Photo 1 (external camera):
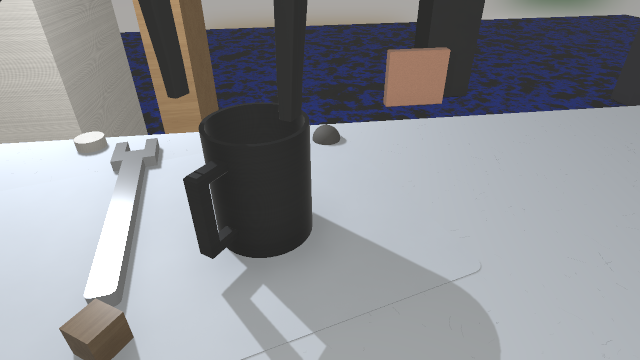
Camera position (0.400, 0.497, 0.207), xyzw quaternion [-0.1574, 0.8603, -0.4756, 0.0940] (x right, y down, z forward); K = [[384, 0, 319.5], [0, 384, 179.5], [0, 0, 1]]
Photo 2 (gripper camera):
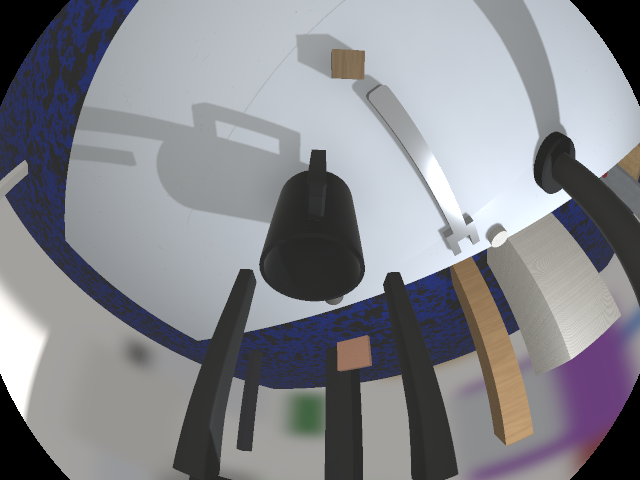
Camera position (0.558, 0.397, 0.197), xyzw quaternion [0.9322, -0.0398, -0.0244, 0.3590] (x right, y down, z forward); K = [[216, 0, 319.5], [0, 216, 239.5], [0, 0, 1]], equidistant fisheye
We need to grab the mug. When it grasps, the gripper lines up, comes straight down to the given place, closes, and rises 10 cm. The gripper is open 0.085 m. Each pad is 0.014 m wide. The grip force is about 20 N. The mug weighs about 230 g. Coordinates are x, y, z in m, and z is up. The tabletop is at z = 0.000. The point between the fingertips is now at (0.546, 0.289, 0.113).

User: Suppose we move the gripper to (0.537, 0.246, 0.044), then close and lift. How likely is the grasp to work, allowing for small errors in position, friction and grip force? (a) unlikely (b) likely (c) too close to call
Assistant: c

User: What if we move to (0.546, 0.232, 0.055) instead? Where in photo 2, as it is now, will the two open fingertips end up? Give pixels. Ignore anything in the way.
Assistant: (284, 265) and (367, 267)

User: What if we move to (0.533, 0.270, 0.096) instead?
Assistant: (252, 274) and (361, 277)
